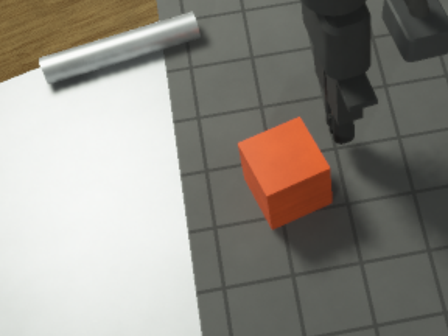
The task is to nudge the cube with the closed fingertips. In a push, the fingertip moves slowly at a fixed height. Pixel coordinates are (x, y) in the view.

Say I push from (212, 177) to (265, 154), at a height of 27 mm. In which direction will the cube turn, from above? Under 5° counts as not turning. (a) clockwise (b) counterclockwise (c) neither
a
